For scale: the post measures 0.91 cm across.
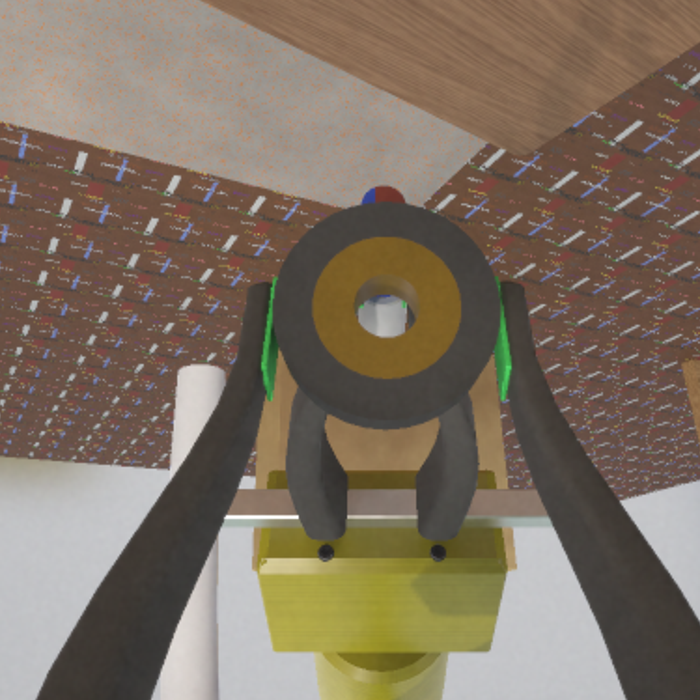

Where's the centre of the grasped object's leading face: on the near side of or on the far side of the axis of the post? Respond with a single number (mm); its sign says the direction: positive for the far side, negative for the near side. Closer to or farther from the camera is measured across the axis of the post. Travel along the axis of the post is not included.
-26.1

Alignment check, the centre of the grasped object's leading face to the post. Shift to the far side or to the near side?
Far side

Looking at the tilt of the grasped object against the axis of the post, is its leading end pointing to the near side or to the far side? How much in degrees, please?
Far side, 2°

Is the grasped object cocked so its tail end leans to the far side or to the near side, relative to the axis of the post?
Near side

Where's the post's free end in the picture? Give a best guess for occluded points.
(383, 205)

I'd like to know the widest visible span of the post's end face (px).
45 px

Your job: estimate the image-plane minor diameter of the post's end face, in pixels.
40 px

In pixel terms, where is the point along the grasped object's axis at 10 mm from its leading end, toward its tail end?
(386, 307)

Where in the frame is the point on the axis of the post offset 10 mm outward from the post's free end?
(383, 181)

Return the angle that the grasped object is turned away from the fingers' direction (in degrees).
66°

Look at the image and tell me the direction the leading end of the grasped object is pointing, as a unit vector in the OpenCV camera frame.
[-0.02, 0.34, 0.94]

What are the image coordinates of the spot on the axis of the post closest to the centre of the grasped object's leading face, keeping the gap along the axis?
(383, 200)

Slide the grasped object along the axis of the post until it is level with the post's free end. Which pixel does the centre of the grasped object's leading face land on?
(384, 327)
